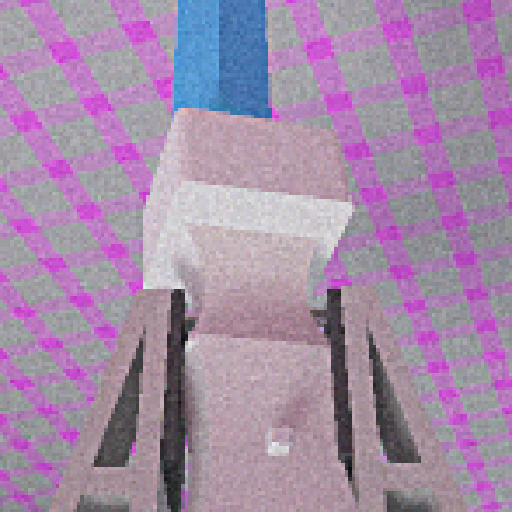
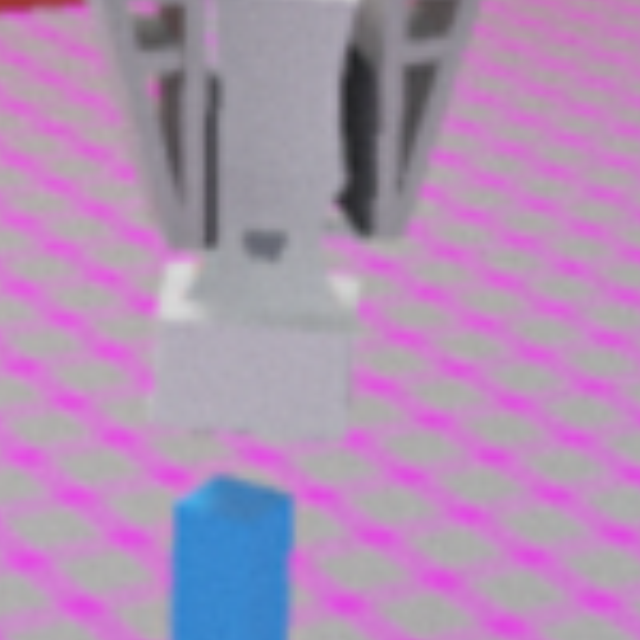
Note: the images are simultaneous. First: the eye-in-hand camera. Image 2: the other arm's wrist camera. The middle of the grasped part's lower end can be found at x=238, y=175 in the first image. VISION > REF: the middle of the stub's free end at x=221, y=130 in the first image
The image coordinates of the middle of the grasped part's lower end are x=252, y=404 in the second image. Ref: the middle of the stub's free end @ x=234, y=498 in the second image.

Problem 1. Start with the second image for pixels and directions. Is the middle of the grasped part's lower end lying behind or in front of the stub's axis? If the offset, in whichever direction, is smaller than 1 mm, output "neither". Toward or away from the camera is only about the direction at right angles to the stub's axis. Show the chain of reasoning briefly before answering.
The second image: leading end at x=252, y=404, stub at x=234, y=498
The first image: leading end at x=238, y=175, stub at x=221, y=130
Let g be the gap along the axis, d the offset away from the second image's camera, and s the offset to the right in the second image
s ≈ 1.3 mm
In the second image it looks 8.8 mm out along the axis: 0.91 g + 0.42 d = 8.8
In the first image it looks 4.9 mm out along the axis: 0.74 g - 0.66 d + 0.15 s = 4.9
Solving: g = 8.5 mm, d = 2.4 mm
=> behind
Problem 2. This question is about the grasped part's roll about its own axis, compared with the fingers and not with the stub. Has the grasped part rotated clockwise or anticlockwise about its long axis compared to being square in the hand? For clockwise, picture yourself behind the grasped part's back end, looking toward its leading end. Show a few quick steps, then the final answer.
Across its leading end, its midline runs from x=155, y=395 to x=347, y=412
Square in the fingers, that would run from x=157, y=404 to x=344, y=403
So it's rolled about 16° clockwise
=> clockwise
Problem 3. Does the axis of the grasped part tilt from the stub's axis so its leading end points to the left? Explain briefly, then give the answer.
Leading end at x=252, y=404
30 mm back along its center line: x=277, y=85
If it were straight, that would be at x=263, y=90
The difference has a component of 14.0 px to the right
At about 11.36 px/mm, that's 14.0 / 11.36 = 1.2 mm
Its back end leans asin(1.2 / 30) = 2° that way, so its leading end points to the left
=> yes
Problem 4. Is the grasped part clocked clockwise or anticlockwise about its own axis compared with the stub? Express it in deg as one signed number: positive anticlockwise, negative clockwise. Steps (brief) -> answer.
Across its leading end, its midline runs from x=155, y=395 to x=347, y=412
Matched to the stub, that would run from x=170, y=382 to x=335, y=426
So it's rolled about 29° anticlockwise
=> 29
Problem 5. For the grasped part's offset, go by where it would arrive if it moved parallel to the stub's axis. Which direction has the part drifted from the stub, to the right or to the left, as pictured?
It has drifted to the right.
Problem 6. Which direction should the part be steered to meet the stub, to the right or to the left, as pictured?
It should be steered to the left.
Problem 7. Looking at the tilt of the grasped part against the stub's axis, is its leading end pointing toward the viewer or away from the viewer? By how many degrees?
toward, 4°
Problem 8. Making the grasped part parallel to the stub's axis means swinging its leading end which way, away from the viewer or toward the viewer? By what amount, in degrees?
away, 4°
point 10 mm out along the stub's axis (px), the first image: x=221, y=198
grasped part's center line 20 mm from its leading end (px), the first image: x=252, y=335
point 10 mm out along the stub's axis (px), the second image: x=237, y=399
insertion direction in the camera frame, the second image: [-0.07, 0.91, 0.41]
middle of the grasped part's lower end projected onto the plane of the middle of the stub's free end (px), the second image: x=249, y=488
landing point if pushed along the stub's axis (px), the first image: x=237, y=117
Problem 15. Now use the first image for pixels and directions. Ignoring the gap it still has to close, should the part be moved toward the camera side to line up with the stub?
No
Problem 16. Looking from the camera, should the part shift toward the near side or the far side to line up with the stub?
Far side
